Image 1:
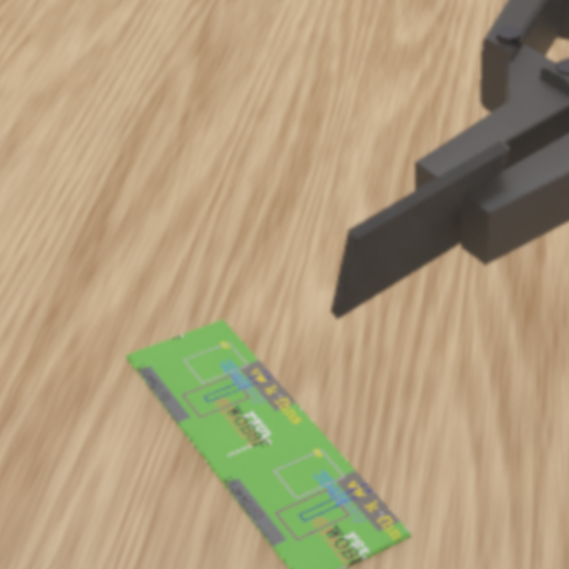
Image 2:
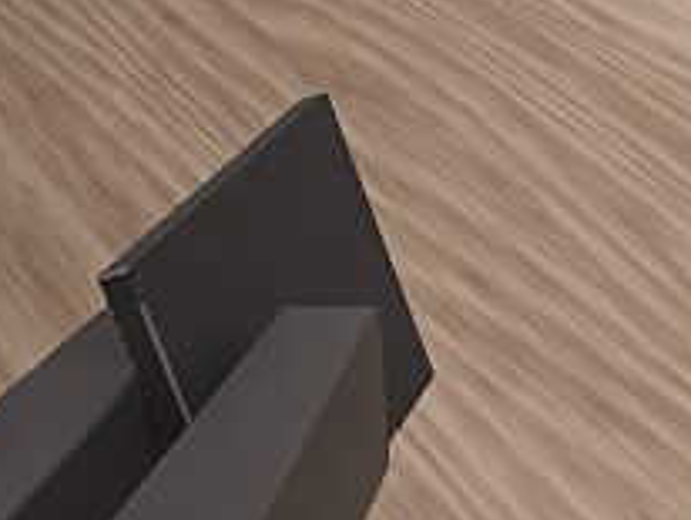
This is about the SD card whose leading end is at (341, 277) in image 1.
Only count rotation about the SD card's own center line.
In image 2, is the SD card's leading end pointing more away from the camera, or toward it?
Away
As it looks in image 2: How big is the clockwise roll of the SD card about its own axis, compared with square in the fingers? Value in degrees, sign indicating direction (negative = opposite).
-17
